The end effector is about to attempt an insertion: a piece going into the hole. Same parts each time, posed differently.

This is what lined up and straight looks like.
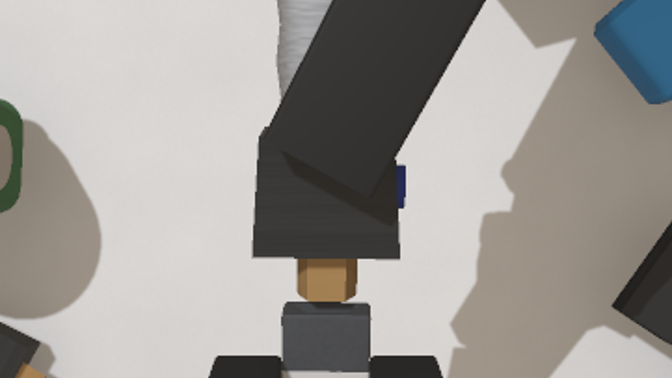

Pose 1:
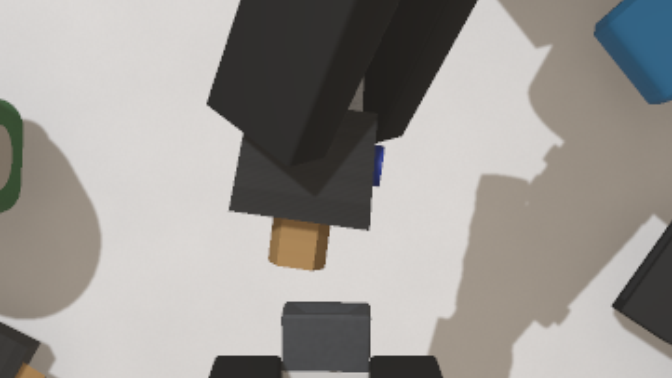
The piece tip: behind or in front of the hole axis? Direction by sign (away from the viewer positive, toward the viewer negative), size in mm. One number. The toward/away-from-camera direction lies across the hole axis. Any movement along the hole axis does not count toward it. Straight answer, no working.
6.1
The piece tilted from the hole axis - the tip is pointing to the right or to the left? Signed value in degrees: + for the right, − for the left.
-8
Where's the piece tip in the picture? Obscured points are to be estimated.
[295, 266]
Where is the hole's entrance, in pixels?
[326, 308]

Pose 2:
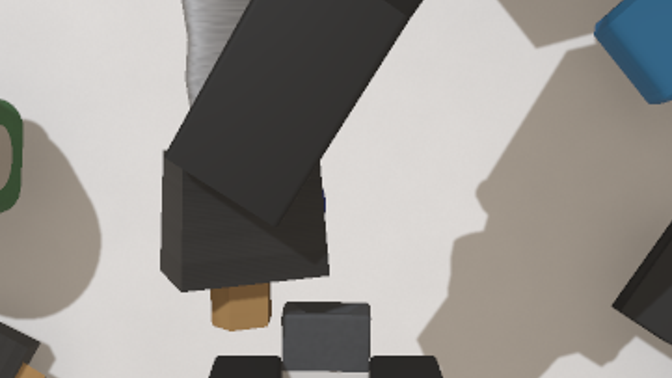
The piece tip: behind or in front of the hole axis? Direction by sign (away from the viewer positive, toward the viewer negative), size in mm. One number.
-7.1
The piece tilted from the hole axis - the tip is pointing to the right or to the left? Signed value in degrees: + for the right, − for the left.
0
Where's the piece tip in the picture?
[245, 325]
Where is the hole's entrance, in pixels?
[326, 308]

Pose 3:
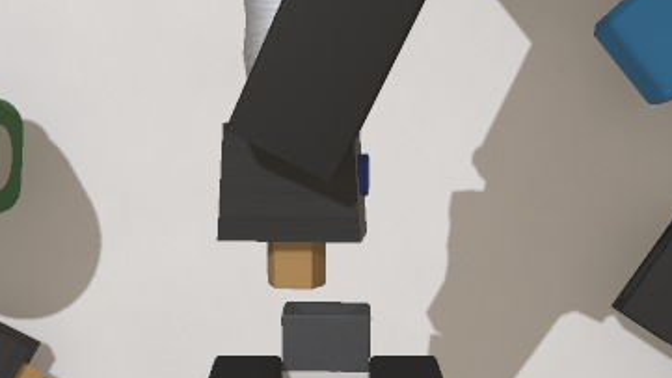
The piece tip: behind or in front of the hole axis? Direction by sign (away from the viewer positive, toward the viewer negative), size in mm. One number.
2.9
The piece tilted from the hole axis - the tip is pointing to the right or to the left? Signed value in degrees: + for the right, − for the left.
0
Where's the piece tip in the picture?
[294, 287]
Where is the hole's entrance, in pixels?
[326, 308]

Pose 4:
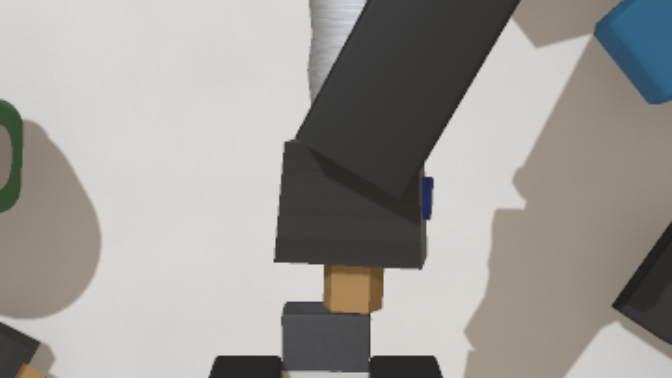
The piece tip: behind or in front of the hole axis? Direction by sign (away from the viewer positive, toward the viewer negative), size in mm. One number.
-1.5
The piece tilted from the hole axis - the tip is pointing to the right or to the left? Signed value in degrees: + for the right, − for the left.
-1
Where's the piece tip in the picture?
[351, 310]
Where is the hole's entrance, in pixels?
[326, 308]

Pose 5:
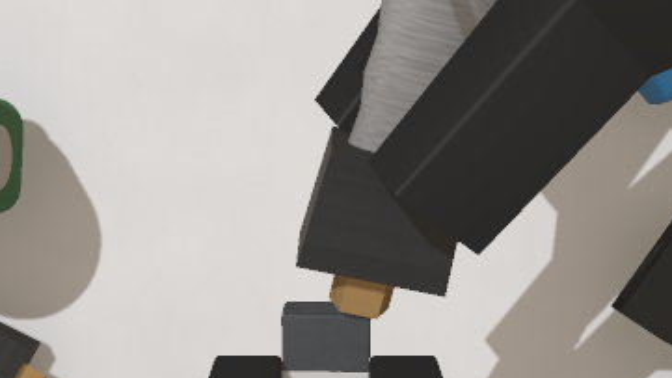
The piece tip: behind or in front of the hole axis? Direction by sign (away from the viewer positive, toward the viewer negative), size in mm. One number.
-3.3
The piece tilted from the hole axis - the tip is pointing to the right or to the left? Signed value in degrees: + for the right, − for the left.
-12
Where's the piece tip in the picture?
[358, 310]
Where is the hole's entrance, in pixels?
[326, 308]
